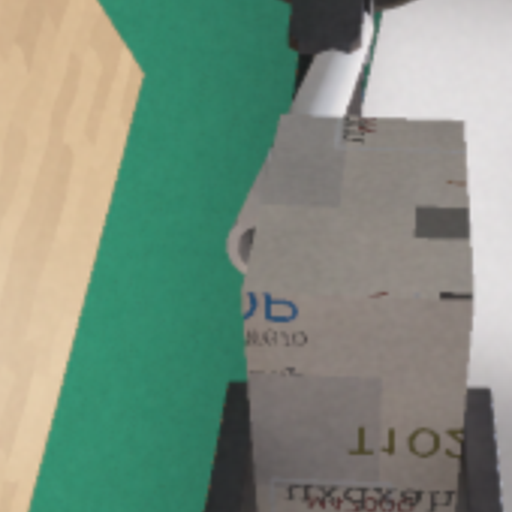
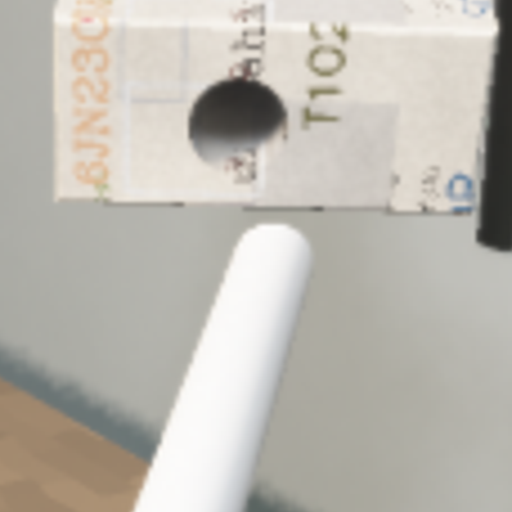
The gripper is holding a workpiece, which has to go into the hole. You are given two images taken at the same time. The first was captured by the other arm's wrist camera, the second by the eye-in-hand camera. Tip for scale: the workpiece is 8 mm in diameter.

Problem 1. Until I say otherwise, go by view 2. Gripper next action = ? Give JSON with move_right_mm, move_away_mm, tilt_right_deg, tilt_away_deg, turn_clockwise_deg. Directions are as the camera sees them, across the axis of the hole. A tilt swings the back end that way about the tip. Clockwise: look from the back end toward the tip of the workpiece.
{"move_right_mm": -3.5, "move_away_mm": -12.3, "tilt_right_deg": 8, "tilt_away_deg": 4, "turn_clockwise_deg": 0}
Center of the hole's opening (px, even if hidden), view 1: (363, 303)
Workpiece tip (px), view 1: (260, 248)
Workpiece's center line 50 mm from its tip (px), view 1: (318, 109)
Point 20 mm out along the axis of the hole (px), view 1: (369, 211)
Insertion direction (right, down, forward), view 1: [-0.05, 0.64, -0.77]
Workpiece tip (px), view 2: (273, 262)
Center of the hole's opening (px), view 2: (238, 126)
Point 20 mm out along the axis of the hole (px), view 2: (236, 214)
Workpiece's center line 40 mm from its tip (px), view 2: (209, 455)
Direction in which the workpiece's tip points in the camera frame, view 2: [0.20, -0.56, 0.81]
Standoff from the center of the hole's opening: 4 mm
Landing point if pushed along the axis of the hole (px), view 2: (273, 242)
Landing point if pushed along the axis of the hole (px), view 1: (256, 270)
